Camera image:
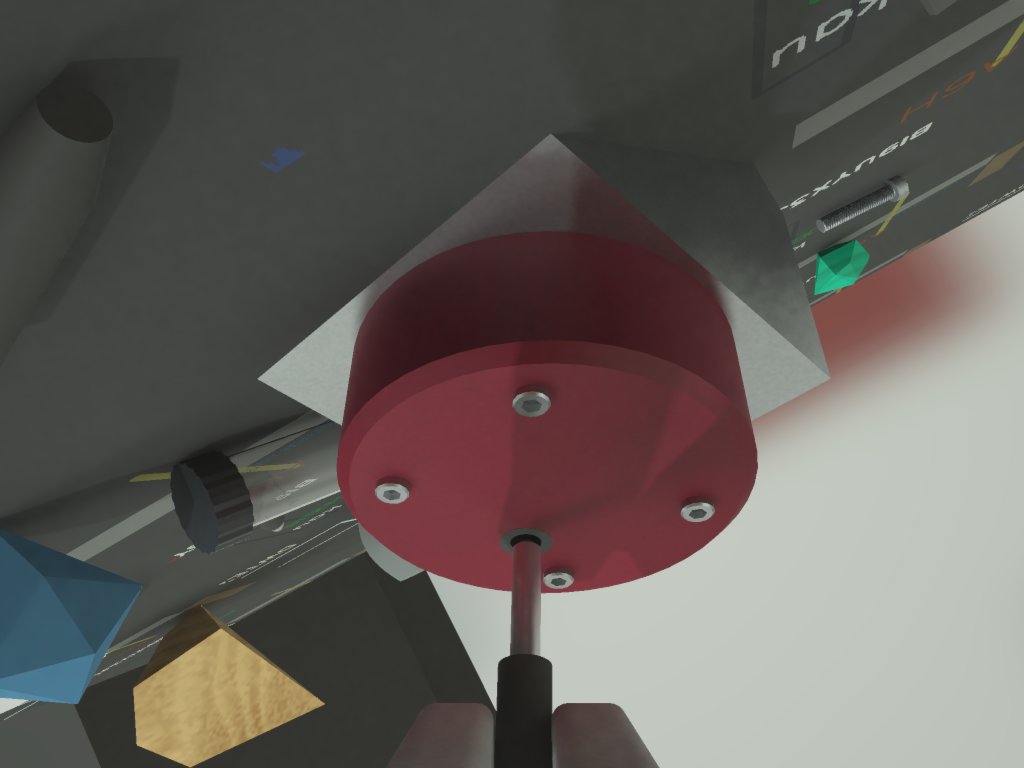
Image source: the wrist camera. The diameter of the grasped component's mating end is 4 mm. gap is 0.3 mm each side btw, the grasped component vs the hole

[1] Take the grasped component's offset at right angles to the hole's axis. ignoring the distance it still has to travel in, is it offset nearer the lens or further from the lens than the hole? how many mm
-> nearer the lens, 2.9 mm
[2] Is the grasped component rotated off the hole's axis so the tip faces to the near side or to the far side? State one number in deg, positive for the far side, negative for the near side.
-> 0
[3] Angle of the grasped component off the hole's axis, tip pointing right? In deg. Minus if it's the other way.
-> 1
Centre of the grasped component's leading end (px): (526, 545)
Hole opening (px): (525, 542)
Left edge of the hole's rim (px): (510, 542)
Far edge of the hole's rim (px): (526, 550)
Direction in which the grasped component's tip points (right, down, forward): [0.02, -0.75, 0.66]
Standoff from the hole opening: 2.4 mm
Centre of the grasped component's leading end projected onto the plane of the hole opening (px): (526, 531)
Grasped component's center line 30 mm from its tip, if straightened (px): (528, 759)
